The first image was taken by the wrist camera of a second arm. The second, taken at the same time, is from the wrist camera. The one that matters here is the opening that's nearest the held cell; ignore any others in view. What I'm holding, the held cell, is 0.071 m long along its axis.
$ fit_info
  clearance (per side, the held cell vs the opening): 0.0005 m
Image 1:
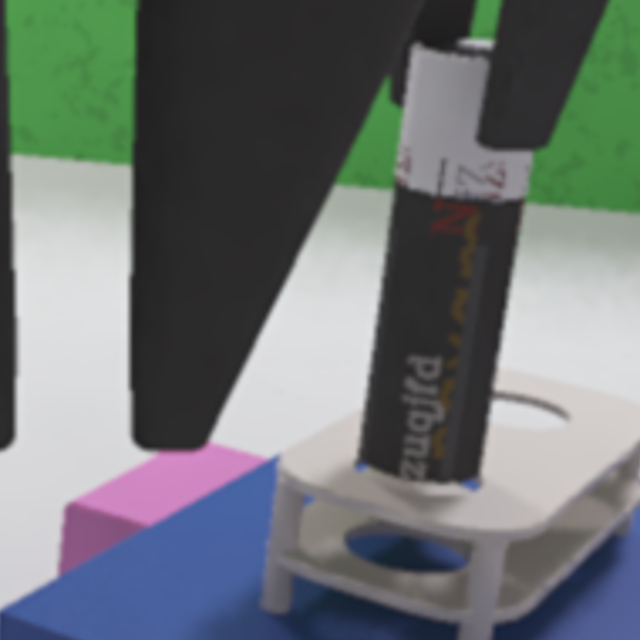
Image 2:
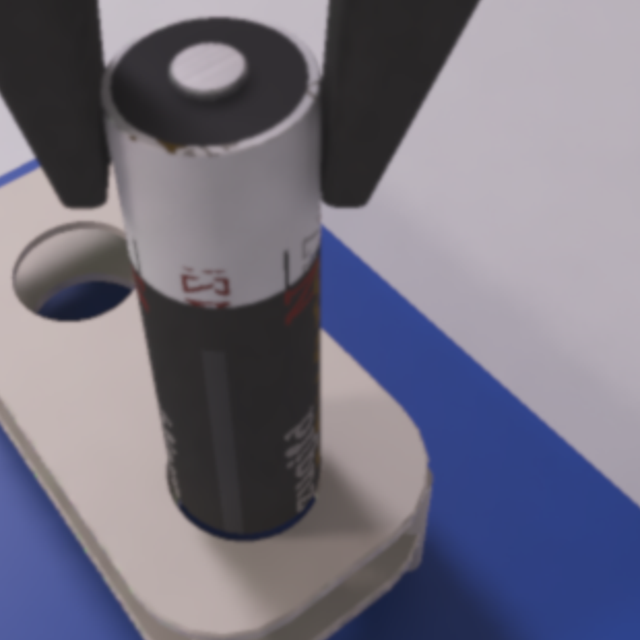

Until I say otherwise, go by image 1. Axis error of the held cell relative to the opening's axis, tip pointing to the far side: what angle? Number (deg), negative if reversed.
-0.2
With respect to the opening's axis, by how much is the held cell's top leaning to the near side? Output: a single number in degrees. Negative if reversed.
-0.2
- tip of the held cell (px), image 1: [418, 463]
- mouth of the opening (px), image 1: [418, 471]
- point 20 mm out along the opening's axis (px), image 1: [435, 360]
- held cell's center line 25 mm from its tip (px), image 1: [439, 322]
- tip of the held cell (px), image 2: [245, 463]
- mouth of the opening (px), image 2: [244, 467]
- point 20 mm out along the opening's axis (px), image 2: [237, 385]
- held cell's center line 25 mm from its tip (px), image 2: [235, 357]
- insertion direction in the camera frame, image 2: [0.08, 0.72, 0.69]
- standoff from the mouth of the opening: 0.2 cm
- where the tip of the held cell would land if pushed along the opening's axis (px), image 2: [245, 469]
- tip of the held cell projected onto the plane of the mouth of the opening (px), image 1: [417, 471]
